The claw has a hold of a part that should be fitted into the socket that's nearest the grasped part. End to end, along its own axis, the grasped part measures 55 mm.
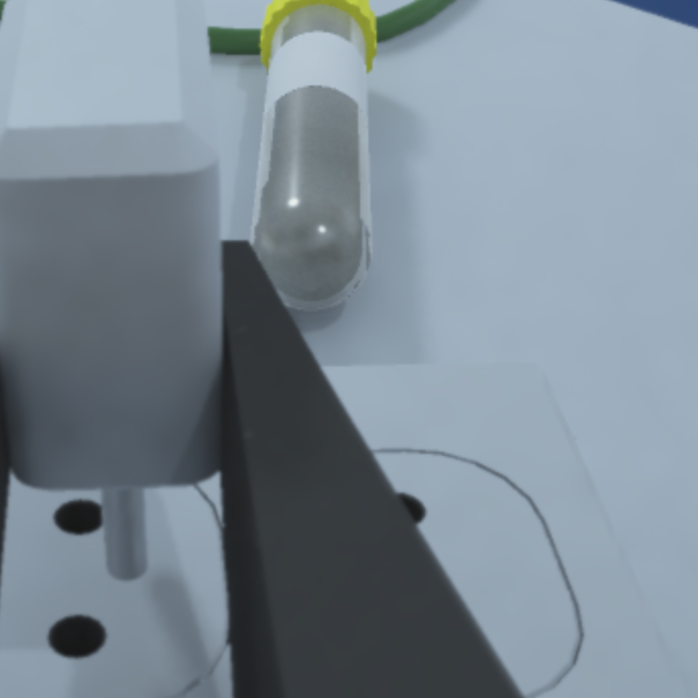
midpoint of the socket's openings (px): (78, 573)
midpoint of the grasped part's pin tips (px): (127, 506)
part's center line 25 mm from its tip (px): (116, 320)
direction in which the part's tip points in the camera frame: [0.04, 0.82, 0.56]
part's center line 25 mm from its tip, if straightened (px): (123, 316)
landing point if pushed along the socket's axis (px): (129, 565)
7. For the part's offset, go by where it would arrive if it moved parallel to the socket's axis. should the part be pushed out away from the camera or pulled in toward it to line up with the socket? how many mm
pulled in toward the camera, 1.0 mm
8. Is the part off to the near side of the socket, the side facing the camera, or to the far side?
far
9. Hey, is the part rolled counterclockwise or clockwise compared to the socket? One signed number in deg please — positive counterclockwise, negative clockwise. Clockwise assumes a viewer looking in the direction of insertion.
-1
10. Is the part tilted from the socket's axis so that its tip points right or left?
right
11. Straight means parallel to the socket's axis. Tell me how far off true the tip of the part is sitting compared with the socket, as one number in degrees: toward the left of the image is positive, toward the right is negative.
-2°
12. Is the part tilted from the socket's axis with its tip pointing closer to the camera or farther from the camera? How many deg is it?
1 deg farther
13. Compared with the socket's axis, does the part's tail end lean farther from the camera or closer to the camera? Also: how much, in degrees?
1 deg closer
